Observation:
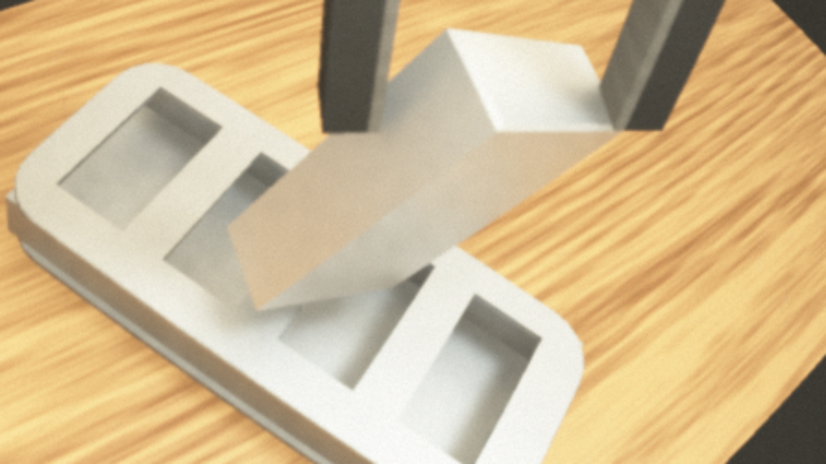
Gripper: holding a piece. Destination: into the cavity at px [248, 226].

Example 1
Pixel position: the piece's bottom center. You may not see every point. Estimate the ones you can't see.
[311, 260]
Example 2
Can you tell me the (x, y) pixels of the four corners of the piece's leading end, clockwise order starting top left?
[229, 232], [358, 219], [385, 286], [256, 307]
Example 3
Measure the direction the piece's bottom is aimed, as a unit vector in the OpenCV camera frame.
[-0.50, 0.47, 0.73]
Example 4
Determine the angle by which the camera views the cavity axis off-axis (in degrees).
35
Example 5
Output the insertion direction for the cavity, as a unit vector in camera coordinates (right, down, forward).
[-0.16, 0.55, 0.82]
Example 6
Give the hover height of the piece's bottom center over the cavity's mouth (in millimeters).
9.4
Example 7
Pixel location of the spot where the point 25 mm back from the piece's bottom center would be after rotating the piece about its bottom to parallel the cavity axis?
[338, 202]
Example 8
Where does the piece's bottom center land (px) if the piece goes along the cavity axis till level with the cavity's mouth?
[302, 280]
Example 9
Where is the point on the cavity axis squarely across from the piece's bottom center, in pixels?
[255, 205]
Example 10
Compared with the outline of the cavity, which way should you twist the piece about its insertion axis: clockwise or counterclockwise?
Twist it counterclockwise.
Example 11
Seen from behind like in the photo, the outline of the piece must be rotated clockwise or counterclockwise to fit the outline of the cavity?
counterclockwise
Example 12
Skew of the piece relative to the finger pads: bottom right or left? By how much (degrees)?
31 degrees left
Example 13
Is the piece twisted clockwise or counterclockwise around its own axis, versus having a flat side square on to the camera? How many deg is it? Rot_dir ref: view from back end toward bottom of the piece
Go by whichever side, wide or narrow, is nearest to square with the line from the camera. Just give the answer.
22 degrees clockwise
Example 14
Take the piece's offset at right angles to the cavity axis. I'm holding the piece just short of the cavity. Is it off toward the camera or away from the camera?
It's off toward the camera.
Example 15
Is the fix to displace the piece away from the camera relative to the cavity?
Yes
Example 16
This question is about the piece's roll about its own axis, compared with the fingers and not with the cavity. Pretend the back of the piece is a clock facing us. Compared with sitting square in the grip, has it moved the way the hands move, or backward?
It has moved backward, 21°.
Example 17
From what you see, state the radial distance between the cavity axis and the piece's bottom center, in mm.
19.8
